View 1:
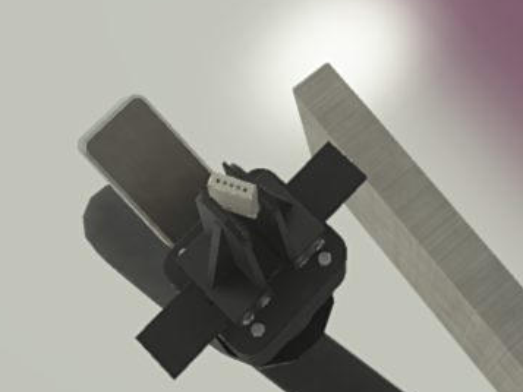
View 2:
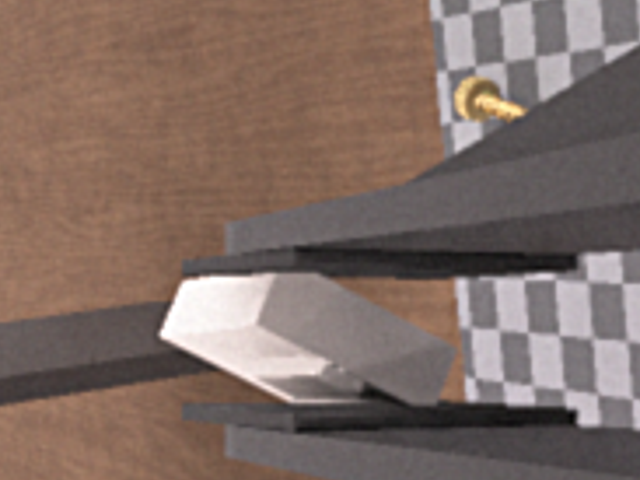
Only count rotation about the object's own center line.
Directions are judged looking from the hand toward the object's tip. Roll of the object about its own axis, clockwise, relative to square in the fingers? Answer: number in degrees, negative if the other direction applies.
25
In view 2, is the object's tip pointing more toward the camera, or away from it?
Away
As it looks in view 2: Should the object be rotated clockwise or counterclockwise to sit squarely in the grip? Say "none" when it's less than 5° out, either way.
Counterclockwise
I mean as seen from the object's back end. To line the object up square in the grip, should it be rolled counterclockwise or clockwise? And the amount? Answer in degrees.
25° counterclockwise
